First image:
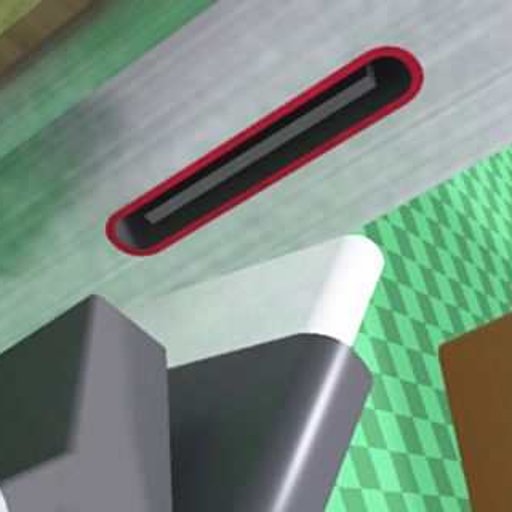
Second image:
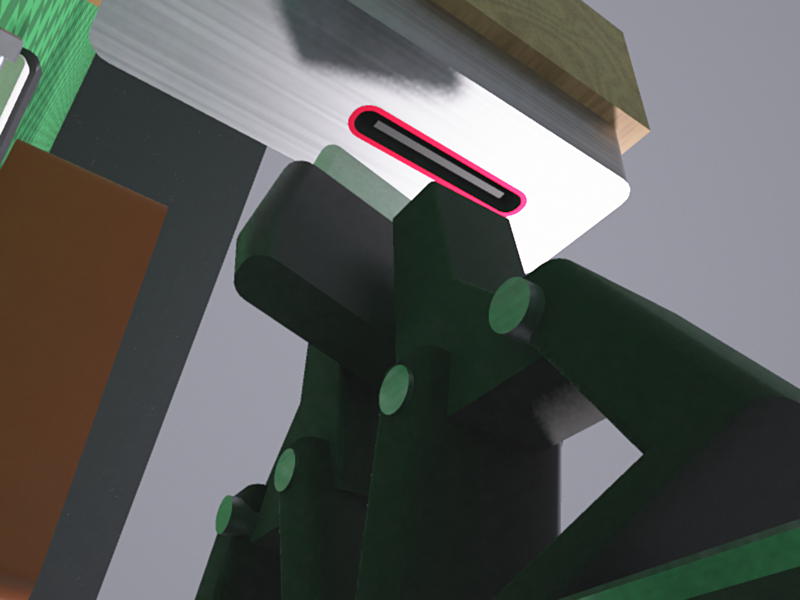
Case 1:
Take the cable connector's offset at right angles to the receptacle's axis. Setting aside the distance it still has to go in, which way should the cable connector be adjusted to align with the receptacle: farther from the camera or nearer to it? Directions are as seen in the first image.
Nearer

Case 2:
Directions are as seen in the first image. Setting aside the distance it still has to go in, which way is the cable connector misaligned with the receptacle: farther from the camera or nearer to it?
Farther

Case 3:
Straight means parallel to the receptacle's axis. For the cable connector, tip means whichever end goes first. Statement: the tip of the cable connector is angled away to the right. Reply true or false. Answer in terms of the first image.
true

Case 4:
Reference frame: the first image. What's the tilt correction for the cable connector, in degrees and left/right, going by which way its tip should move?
20° left

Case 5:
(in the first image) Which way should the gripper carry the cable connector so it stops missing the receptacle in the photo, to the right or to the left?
It should carry it to the right.

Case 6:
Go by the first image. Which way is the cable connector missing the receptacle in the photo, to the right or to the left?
It's missing it to the left.

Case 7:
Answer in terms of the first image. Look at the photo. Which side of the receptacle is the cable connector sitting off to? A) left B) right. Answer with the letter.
A
